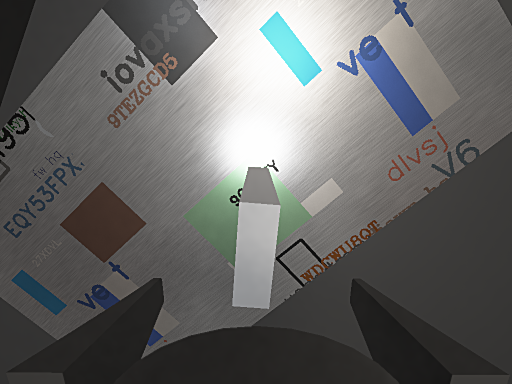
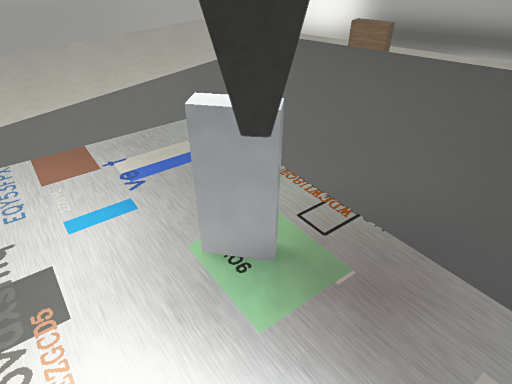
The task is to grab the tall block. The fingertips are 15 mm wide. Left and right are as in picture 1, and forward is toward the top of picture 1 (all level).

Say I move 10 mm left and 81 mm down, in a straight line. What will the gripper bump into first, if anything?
The tall block

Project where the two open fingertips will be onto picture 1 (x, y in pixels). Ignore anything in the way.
[187, 229] and [303, 230]

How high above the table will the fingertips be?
49 mm

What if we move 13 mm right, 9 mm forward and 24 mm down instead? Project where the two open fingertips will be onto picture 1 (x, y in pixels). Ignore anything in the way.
[196, 251] and [357, 252]

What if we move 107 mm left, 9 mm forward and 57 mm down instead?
[49, 230] and [182, 231]
